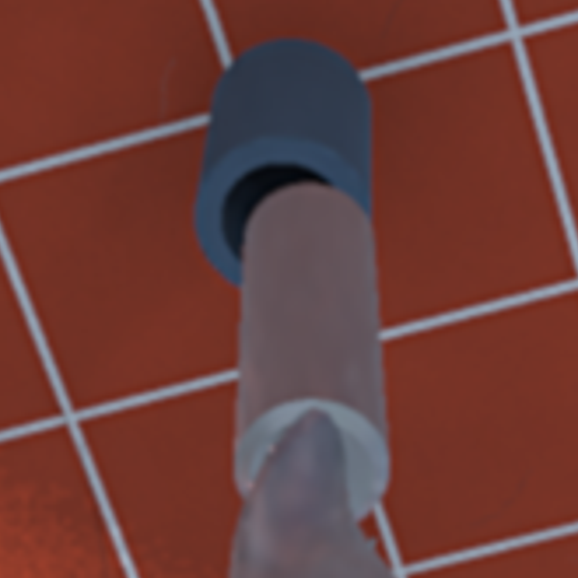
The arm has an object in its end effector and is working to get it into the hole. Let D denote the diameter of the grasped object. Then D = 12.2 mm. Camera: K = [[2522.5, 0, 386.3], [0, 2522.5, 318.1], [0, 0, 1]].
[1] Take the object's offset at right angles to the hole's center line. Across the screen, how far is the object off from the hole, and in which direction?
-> 3 mm to the right
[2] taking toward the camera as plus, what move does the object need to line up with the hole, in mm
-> -3 mm
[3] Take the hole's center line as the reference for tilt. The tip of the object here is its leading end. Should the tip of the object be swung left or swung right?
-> It should be swung right.
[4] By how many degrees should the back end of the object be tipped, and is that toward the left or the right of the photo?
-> 1.5°, toward the left.
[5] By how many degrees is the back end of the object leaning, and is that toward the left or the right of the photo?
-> 1.5°, toward the right.
